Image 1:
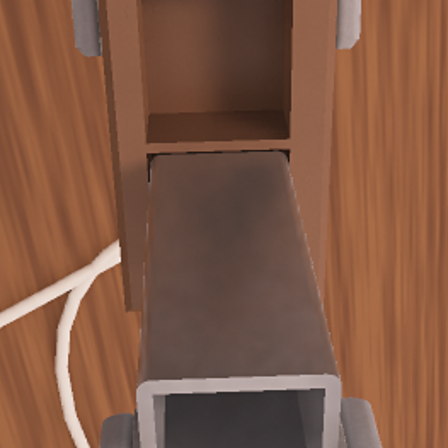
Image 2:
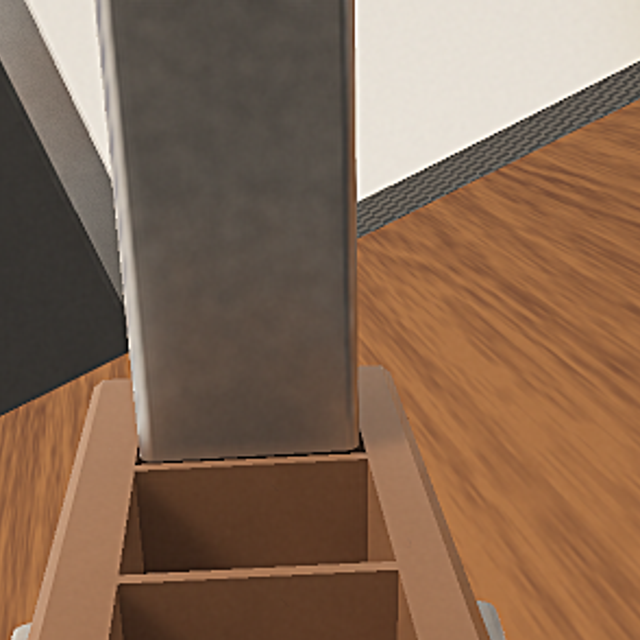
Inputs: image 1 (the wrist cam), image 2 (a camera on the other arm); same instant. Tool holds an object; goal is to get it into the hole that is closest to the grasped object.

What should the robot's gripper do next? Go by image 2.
It's lined up and straight, so guide it straight in.
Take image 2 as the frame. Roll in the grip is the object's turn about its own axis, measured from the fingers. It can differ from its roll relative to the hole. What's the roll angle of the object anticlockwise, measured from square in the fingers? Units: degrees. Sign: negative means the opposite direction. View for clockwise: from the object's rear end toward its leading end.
-3
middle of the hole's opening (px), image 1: (219, 218)
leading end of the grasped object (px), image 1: (220, 218)
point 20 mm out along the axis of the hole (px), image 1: (222, 257)
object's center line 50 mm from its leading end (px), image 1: (229, 327)
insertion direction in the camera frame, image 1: [-0.03, -0.60, 0.80]
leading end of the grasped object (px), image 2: (247, 418)
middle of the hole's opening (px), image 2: (248, 419)
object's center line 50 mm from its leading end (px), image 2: (226, 36)
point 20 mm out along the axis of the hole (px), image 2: (241, 279)
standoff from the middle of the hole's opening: 0.3 mm
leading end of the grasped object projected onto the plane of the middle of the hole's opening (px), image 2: (247, 420)
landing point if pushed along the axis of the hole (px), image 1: (220, 217)
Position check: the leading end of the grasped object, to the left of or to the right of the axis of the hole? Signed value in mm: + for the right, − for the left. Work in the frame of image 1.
0.1
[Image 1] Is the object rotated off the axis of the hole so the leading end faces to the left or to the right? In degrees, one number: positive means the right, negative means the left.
0
